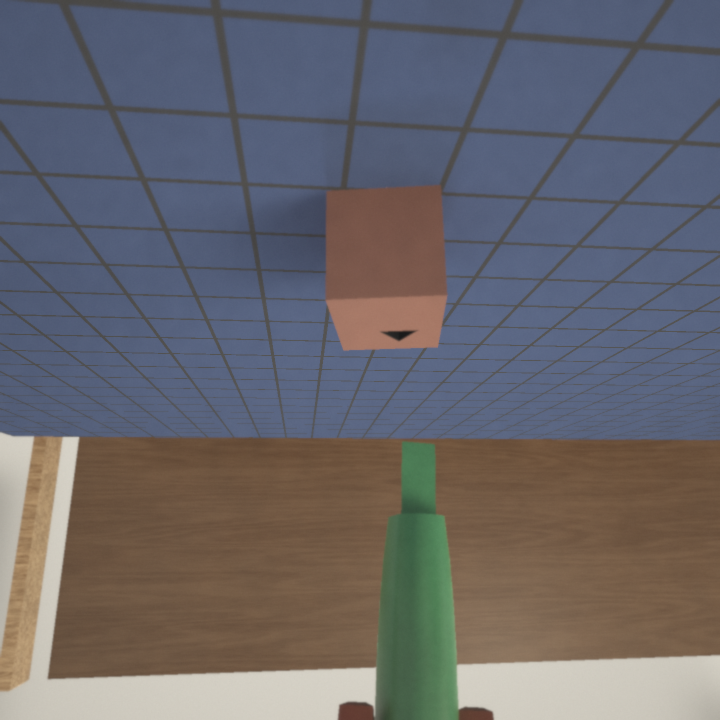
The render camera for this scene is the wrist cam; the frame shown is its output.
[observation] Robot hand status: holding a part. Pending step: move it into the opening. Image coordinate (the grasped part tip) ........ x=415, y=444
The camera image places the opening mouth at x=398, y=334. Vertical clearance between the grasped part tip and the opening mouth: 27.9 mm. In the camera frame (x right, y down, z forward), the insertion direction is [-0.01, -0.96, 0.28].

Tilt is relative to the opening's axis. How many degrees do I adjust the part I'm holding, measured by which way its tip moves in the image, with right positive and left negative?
-2.3°

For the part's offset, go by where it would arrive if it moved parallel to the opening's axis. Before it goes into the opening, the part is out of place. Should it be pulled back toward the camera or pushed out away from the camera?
Pushed out

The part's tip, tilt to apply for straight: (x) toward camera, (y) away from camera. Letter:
x

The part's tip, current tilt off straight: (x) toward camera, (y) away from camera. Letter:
y

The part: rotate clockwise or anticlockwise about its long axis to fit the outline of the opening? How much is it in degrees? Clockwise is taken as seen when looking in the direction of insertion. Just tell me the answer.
Anticlockwise, 16.5°
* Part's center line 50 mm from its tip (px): x=415, y=701
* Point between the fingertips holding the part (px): x=415, y=715
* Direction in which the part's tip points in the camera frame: [0.04, -0.94, 0.35]
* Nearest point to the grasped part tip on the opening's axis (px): x=402, y=447
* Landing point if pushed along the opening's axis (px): x=411, y=326
